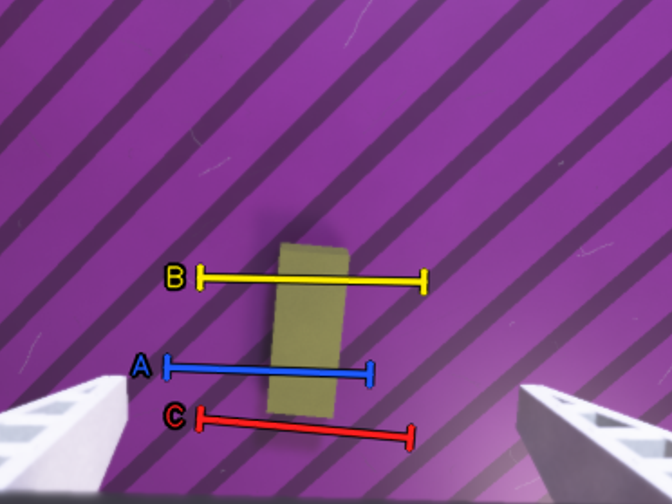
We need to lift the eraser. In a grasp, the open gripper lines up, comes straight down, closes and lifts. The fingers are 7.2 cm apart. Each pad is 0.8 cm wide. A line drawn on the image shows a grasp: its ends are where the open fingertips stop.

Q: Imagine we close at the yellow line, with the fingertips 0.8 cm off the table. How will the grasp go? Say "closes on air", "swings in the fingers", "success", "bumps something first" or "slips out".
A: success
